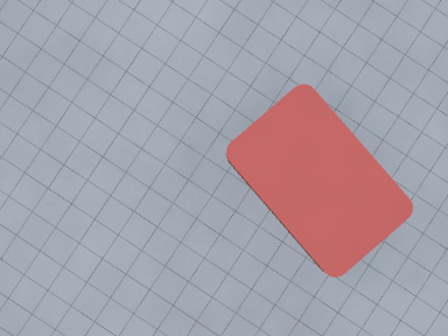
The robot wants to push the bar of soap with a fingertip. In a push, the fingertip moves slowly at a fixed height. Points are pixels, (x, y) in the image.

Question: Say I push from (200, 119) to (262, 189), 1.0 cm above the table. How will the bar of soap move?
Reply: It slides, and turns counterclockwise by about 20° (seen from above).
